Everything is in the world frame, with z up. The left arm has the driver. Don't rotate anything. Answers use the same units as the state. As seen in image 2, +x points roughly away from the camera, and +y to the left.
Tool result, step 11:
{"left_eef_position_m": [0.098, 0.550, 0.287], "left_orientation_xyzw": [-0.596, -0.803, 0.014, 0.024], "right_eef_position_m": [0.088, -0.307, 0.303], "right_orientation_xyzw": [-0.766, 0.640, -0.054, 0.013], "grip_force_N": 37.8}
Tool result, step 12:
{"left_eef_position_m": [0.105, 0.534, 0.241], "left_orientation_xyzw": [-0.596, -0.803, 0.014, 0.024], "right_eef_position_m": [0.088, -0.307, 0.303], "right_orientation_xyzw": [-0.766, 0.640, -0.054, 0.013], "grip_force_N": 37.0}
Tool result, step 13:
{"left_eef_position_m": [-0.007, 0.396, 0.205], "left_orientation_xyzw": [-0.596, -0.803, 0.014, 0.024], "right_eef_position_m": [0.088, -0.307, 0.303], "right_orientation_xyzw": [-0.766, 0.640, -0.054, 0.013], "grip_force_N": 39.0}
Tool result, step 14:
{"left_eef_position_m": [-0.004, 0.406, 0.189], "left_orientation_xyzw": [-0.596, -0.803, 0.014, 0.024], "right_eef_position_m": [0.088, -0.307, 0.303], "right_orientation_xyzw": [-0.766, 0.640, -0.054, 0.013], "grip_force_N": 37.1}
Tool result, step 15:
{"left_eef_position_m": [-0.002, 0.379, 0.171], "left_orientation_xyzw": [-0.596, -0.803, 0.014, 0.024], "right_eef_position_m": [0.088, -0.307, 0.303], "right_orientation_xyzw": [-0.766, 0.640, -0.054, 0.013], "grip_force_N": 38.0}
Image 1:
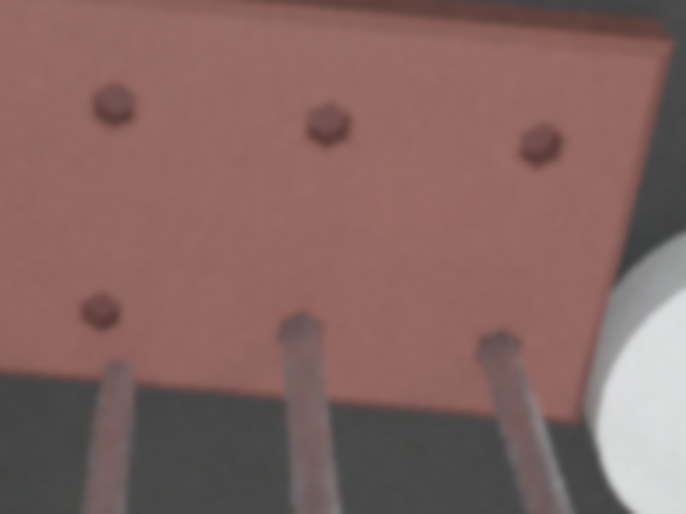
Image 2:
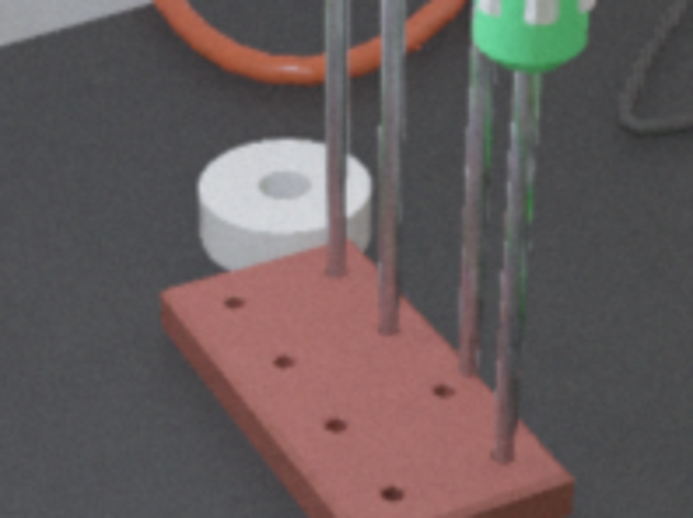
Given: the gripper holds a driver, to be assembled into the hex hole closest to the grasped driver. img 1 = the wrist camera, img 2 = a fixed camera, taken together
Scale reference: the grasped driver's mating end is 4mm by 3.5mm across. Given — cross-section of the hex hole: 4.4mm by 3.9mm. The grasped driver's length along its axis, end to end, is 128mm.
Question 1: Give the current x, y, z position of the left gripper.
[-0.002, 0.379, 0.171]
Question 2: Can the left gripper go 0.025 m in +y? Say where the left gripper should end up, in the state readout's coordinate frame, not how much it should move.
[-0.002, 0.404, 0.171]
